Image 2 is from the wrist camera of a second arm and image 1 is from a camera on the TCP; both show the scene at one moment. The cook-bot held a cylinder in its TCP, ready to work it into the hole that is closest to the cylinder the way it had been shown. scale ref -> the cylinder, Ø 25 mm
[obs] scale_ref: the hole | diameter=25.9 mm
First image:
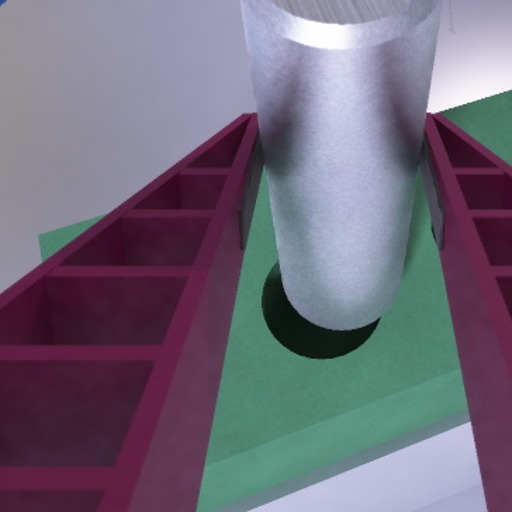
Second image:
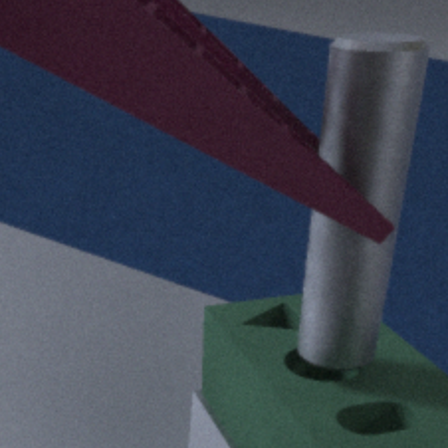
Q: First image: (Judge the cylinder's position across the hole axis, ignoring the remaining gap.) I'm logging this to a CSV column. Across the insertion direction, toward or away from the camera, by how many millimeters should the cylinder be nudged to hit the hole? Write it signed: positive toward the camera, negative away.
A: 2.9
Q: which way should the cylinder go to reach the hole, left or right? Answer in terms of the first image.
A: left
